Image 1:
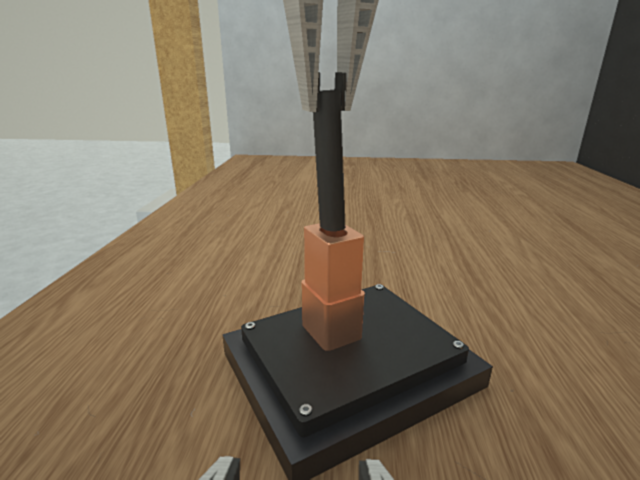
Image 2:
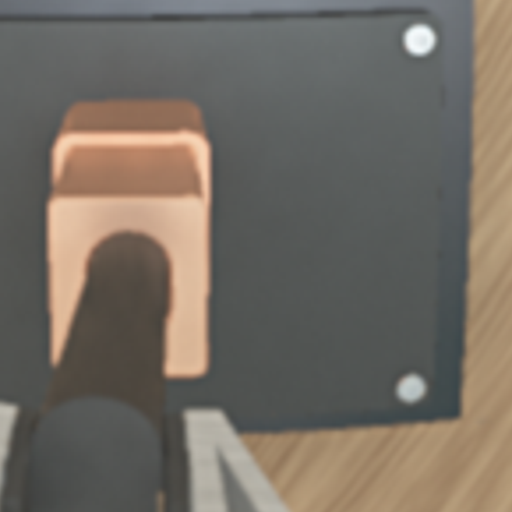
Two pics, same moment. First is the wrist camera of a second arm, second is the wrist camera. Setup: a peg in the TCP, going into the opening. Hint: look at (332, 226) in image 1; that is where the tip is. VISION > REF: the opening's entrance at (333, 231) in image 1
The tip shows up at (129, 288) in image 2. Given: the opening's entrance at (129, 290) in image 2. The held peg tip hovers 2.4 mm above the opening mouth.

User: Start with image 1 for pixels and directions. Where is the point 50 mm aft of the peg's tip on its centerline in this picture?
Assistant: (328, 138)
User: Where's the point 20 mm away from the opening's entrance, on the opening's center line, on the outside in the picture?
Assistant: (333, 198)
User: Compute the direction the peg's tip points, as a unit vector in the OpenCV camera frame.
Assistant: [0.06, 0.94, 0.34]
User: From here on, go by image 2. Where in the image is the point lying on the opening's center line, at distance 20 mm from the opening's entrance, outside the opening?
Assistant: (126, 337)
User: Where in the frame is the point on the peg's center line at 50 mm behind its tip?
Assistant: (110, 398)
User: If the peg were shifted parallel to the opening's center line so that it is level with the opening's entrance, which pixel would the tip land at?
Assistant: (129, 283)
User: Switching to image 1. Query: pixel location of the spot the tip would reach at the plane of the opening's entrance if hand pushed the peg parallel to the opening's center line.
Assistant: (332, 230)
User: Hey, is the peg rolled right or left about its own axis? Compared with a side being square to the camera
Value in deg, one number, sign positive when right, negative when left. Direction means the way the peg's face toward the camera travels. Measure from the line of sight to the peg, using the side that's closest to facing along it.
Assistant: 27
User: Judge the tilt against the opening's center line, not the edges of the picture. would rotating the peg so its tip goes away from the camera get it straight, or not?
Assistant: yes
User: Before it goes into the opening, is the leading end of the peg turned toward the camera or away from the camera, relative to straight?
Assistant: toward
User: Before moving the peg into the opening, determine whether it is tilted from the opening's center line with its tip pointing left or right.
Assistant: right
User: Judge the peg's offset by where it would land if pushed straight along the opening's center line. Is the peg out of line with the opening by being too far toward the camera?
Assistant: No
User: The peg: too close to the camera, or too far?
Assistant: Too far
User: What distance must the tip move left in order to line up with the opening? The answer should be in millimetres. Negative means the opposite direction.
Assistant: -1
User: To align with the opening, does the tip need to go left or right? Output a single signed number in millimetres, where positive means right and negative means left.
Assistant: 1
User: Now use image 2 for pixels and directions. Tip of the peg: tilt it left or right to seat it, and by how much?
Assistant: Left by 2°
